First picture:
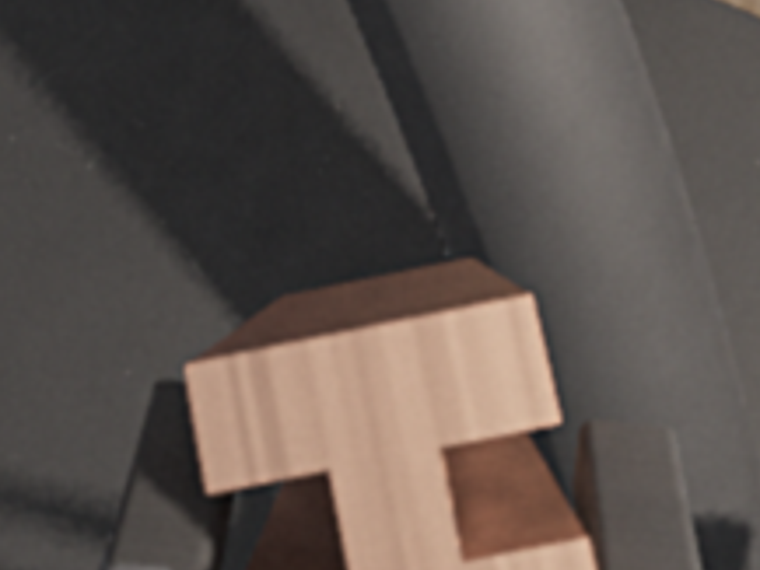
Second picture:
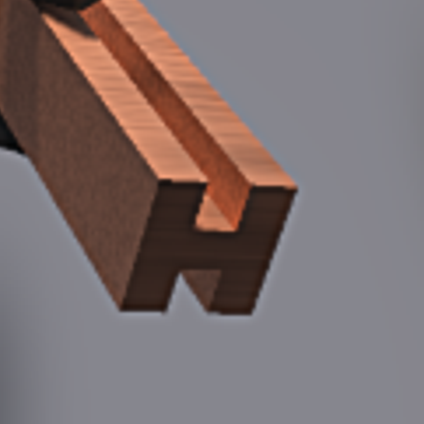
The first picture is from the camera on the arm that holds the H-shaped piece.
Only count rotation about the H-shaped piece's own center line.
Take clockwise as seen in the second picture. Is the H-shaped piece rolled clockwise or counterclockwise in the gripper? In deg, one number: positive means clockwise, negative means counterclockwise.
+16
